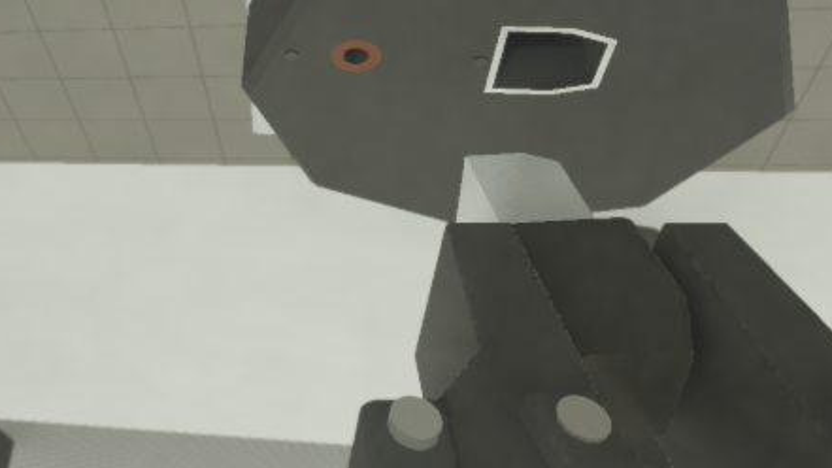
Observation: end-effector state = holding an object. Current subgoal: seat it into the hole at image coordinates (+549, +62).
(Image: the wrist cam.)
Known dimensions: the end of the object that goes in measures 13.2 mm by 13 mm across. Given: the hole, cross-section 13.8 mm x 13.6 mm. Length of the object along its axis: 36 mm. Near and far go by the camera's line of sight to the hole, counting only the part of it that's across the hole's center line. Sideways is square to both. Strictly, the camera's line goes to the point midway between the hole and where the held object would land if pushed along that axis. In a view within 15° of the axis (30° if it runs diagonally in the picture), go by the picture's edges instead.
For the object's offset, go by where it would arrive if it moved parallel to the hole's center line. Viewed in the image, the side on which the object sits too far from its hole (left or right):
Left
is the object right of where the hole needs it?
no
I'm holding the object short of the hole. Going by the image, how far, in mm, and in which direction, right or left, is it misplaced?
8.3 mm, left
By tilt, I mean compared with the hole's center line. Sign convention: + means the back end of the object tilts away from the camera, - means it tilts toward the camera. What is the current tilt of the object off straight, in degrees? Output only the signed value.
-15
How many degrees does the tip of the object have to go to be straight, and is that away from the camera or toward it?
15°, toward the camera
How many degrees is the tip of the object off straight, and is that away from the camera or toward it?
15°, away from the camera
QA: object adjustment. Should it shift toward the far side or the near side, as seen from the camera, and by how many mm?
Near side, 6.9 mm
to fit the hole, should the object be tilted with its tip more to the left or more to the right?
right
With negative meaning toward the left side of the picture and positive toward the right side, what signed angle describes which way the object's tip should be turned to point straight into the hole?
+15°
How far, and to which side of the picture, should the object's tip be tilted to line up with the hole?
15° to the right
